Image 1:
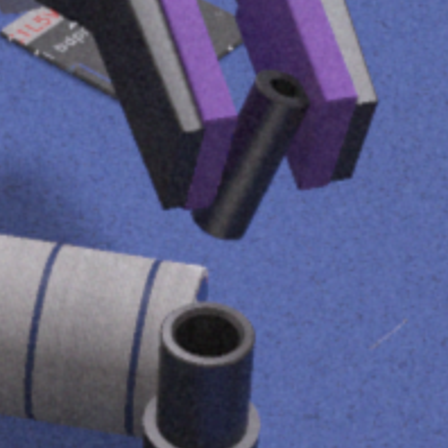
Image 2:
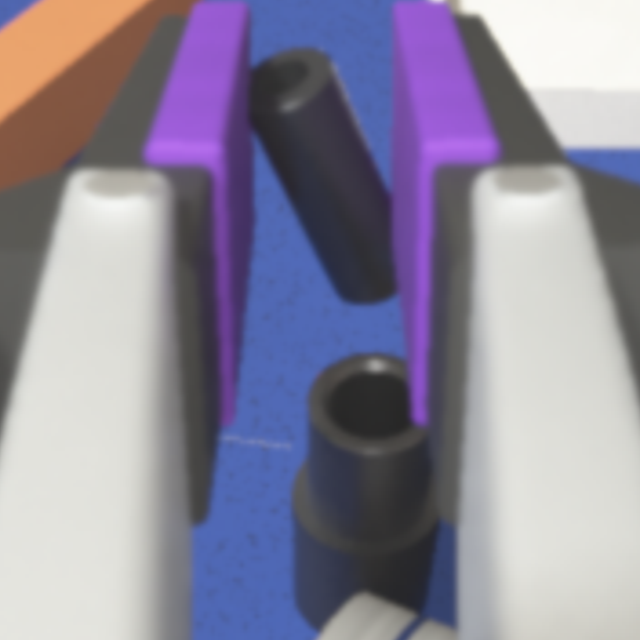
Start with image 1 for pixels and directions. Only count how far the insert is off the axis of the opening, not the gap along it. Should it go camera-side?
Yes.

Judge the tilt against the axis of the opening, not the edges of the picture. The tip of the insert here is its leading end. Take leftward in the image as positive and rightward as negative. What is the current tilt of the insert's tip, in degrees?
19°

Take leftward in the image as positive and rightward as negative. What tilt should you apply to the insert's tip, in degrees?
-19°

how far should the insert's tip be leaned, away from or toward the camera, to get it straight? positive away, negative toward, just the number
+6°

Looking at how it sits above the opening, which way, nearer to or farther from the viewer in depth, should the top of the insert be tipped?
Toward the viewer
